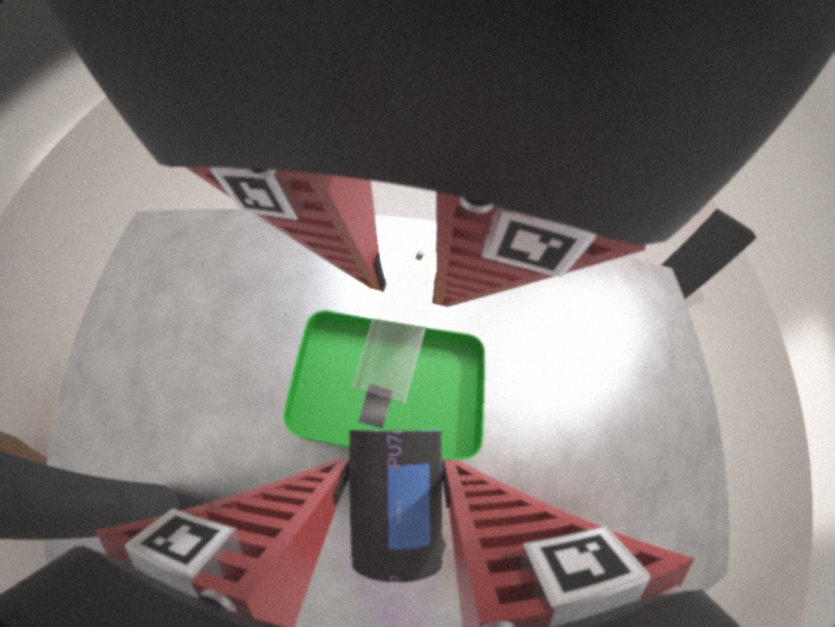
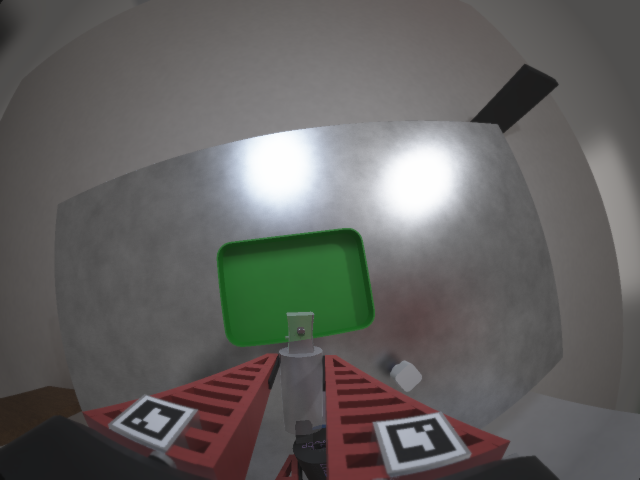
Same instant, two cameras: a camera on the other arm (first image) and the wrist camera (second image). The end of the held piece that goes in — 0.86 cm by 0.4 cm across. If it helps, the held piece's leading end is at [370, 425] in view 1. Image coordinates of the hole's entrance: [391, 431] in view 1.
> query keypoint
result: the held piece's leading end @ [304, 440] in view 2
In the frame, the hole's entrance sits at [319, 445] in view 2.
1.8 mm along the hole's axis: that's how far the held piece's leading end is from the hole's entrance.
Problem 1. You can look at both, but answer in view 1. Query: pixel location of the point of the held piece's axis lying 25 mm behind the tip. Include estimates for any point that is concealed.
[389, 356]

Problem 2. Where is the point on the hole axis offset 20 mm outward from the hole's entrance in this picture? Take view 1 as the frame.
[391, 371]

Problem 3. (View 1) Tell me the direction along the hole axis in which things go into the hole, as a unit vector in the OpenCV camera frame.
[0.01, 0.94, -0.34]

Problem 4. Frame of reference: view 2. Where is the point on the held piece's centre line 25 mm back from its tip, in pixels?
[302, 406]

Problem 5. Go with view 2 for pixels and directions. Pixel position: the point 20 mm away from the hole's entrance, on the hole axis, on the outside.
[307, 419]

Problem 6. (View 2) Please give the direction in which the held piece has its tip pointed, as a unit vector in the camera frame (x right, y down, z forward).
[0.00, 1.00, -0.03]

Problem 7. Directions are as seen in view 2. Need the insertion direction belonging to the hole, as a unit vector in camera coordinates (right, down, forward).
[0.26, 0.97, -0.04]

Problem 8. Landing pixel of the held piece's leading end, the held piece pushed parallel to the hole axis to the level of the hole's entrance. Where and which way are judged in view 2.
[305, 442]

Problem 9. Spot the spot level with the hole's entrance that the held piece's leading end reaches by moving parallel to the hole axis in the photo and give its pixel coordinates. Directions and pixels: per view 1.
[370, 430]

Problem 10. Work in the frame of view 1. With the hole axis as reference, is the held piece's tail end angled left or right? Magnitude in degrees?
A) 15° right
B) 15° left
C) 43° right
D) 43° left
A

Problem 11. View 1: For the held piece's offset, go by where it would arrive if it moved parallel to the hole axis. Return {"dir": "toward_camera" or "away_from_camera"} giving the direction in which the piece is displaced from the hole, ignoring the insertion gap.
{"dir": "away_from_camera"}

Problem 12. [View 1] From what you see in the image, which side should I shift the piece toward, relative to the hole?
The right

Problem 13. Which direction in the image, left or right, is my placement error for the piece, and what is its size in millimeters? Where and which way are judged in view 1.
Left, 7.1 mm

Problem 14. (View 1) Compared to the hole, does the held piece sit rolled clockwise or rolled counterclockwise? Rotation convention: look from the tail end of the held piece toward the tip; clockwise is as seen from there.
Counterclockwise

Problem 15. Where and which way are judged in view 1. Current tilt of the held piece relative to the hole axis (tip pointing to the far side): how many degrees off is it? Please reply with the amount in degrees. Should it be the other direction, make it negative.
3

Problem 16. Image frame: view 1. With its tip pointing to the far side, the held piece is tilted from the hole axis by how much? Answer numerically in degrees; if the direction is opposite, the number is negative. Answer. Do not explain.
3
